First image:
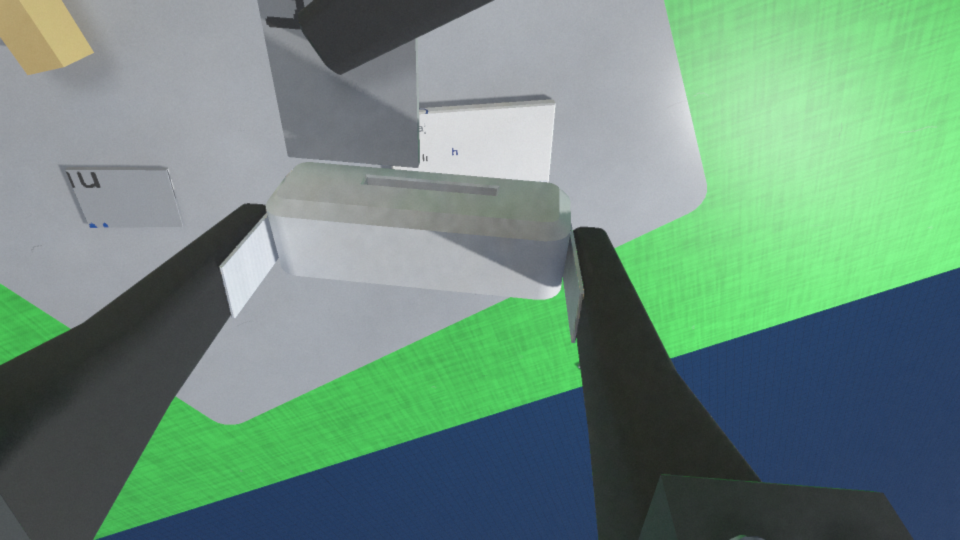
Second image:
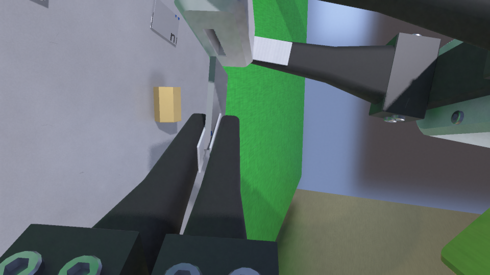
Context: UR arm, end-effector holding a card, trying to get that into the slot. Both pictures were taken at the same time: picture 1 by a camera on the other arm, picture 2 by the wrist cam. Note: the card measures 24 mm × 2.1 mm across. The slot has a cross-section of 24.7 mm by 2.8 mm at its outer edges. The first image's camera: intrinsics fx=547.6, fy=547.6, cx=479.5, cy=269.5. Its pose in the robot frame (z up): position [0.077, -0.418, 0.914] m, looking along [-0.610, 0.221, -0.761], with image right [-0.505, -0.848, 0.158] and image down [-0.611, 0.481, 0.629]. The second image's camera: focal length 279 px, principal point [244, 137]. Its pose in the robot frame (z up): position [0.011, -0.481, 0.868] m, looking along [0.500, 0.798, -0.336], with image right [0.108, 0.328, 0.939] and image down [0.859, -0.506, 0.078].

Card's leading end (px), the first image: [354, 160]
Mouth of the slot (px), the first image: [430, 185]
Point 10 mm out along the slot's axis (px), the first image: [428, 135]
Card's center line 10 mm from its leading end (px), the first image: [348, 108]
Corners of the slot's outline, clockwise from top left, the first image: [366, 175], [497, 186], [496, 194], [362, 183]
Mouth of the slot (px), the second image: [215, 44]
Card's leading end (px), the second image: [220, 66]
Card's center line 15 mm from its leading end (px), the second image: [217, 105]
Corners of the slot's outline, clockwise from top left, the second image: [203, 29], [213, 29], [225, 56], [218, 55]
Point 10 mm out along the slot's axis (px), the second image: [213, 74]
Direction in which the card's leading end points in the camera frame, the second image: [0.07, -1.00, 0.03]
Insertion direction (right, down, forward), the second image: [0.07, -1.00, 0.01]
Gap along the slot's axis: 3 mm
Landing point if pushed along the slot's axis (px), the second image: [220, 57]
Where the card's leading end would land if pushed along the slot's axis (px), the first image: [356, 176]
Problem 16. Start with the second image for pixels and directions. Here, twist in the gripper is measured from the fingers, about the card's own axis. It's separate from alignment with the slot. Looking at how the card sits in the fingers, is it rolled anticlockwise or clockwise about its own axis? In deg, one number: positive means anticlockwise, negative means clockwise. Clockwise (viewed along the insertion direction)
5
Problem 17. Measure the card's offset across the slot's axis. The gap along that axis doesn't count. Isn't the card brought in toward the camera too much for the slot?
No
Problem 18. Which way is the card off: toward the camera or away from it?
Away from the camera, 14 mm.
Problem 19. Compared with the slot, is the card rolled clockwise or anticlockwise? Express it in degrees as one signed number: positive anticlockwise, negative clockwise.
2
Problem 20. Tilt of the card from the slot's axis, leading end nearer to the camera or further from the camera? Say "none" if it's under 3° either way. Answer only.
none
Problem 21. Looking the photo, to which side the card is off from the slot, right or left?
Right
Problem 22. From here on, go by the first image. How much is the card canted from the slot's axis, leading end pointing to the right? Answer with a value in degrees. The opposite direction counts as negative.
-1
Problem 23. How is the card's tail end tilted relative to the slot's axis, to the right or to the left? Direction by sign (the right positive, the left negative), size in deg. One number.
1
